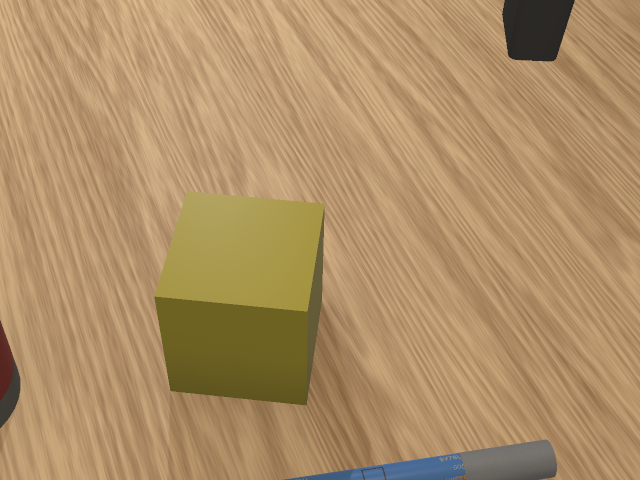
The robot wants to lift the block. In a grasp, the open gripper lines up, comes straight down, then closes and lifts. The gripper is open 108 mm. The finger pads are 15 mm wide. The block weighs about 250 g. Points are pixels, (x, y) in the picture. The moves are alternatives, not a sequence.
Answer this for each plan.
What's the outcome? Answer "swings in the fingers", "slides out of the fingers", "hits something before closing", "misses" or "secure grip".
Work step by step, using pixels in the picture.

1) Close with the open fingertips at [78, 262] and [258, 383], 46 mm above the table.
Way in: clear.
The fingers overlap it by 22 mm from their tips.
They meet a corner or a slope.
That's too steep for friction to hold.
Answer: slides out of the fingers

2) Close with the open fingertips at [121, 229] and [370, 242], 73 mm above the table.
Way in: clear.
Between the pads: nothing. They close 6 mm short of it.
Answer: misses

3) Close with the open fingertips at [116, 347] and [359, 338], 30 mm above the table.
Way in: clear.
The fingers overlap it by 38 mm from their tips.
Width at the pads: 66 mm
Once gripped, the pads press on it about 5° from head-on.
Weight: about 250 g
Center of mass: [246, 298], 25 mm horizontally from the middle of where it's gripped
The pads can hold that.
Answer: secure grip
